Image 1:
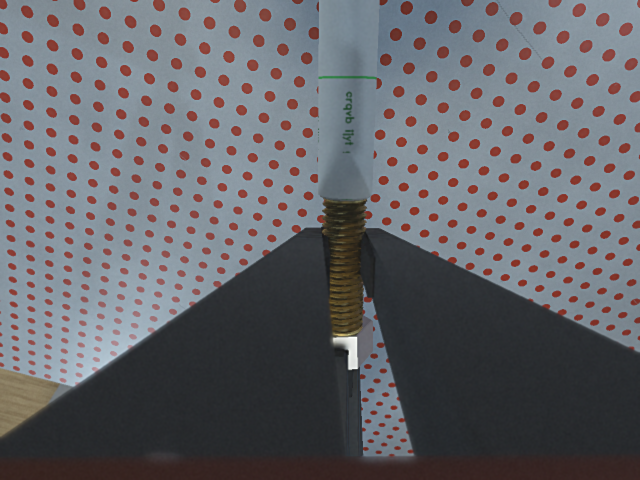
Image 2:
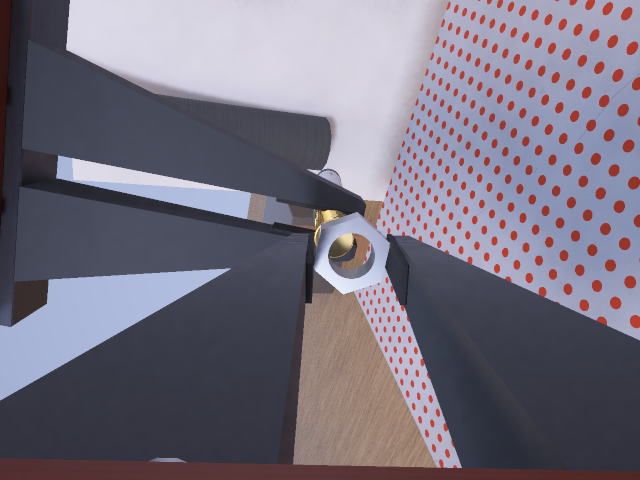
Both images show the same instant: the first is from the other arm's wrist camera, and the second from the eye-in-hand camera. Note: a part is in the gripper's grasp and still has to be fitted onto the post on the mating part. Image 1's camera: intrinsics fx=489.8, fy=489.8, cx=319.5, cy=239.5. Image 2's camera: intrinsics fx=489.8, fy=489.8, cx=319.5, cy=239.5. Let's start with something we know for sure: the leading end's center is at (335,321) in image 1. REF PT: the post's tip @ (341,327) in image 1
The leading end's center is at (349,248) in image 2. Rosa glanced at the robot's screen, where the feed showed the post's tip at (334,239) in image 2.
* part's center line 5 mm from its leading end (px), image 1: (335,337)
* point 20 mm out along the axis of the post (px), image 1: (340,389)
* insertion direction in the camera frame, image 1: [0.01, -0.96, -0.28]
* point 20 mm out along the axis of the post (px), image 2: (336,257)
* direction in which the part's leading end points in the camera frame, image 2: [0.00, -0.19, 0.98]
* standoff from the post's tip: 0.6 mm
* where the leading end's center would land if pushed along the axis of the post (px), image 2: (349,247)
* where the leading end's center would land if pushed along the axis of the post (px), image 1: (335,319)

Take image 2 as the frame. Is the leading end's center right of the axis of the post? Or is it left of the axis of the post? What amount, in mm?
right, 4.5 mm

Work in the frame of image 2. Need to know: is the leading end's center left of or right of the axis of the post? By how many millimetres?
right, 4.5 mm

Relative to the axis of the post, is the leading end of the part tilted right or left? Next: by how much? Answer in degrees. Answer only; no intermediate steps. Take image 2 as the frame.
0°

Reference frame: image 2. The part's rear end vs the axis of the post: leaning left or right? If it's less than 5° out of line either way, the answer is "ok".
ok

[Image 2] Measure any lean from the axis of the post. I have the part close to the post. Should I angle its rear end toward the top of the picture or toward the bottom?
Bottom

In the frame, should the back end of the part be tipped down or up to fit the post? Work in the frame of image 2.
down

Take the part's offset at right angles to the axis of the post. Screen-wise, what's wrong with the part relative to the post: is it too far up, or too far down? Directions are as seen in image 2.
It's too far down on the screen.

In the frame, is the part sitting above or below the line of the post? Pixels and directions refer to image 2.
Below
